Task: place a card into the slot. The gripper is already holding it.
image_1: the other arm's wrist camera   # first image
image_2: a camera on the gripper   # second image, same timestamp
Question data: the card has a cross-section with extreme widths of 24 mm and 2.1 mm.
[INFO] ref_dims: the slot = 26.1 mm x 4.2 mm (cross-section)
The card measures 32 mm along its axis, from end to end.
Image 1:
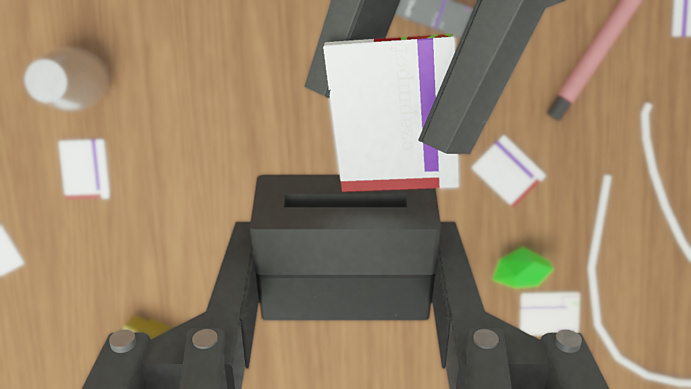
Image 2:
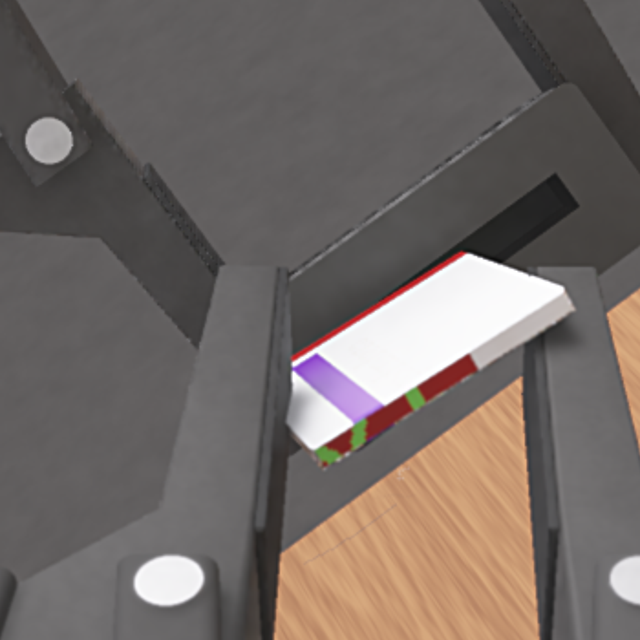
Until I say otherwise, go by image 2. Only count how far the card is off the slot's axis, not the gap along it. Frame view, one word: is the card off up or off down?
down

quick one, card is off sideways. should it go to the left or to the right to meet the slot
to the right

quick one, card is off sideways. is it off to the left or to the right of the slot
to the left

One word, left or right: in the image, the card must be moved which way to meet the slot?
right

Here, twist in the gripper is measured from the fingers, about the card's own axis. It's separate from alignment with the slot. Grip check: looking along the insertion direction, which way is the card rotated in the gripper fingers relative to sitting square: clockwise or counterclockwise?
Counterclockwise

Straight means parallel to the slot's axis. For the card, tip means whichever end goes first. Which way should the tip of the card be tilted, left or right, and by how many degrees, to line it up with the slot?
Right, 10.5 degrees

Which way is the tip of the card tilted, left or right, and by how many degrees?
Left, 10.5 degrees

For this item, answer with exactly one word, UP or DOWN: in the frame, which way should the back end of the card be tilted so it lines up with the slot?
UP

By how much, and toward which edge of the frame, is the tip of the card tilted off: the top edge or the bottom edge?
4.0° toward the top edge

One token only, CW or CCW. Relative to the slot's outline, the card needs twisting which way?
CCW

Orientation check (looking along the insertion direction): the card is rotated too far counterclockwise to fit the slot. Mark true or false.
False

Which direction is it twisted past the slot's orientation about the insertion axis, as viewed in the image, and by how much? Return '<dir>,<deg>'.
clockwise,5.2
